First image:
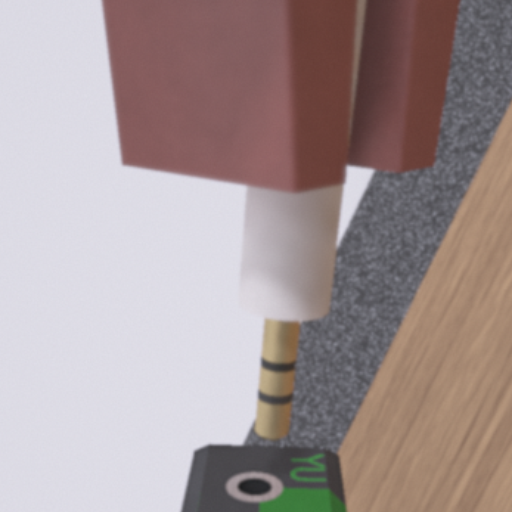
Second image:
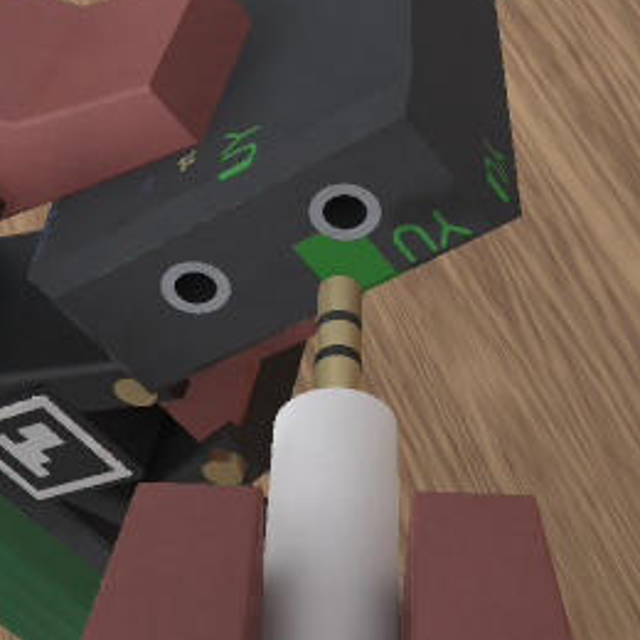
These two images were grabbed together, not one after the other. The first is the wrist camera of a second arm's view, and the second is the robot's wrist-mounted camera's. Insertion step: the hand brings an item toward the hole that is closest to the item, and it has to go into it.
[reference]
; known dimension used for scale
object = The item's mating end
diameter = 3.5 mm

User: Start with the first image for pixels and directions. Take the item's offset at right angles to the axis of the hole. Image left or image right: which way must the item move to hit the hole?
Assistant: Image left
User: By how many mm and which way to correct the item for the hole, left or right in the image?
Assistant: 1.5 mm left
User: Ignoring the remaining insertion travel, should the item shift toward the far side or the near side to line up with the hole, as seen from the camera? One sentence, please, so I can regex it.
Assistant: It should shift toward the far side.
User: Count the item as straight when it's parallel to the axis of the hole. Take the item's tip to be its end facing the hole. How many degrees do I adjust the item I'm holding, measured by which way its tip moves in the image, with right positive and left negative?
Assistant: 3°
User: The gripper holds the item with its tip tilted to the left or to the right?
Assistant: The tip is tilted to the left.
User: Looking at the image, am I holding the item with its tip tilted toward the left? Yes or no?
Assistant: Yes
